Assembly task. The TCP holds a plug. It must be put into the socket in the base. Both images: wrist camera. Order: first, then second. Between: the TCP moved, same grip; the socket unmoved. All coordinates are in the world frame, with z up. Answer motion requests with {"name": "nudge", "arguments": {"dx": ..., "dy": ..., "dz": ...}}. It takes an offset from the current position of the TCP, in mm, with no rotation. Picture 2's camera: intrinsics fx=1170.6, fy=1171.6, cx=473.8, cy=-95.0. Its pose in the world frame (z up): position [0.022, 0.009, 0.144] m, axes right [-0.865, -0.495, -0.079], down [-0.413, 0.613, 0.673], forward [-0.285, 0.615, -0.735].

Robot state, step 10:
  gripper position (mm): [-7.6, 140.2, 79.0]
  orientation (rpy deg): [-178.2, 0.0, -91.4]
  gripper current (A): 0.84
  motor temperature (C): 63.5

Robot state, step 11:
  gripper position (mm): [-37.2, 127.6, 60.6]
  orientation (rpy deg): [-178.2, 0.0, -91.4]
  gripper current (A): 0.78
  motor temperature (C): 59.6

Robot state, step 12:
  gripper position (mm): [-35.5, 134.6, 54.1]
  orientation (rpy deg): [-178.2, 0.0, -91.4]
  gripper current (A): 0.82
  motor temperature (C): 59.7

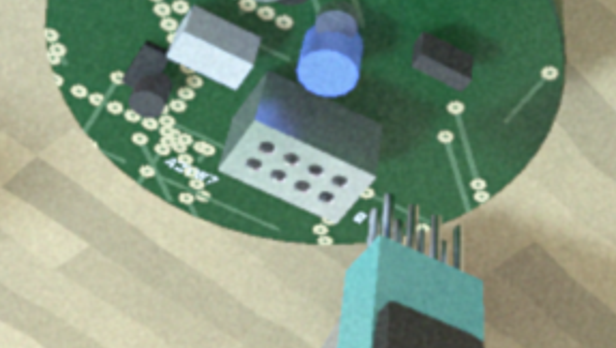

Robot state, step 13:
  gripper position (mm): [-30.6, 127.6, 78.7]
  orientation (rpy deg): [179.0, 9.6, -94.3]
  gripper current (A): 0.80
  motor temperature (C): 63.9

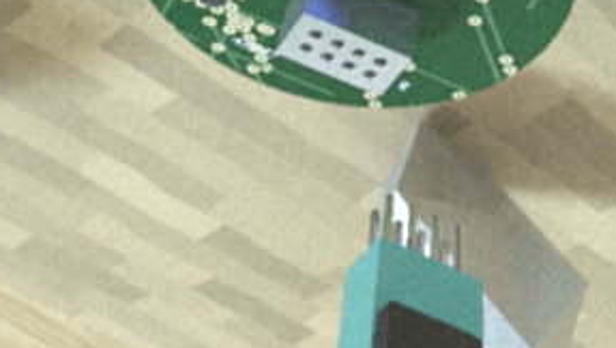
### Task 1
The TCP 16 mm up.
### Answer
{"name": "nudge", "arguments": {"dx": 0.0, "dy": 0.0, "dz": 16.0}}
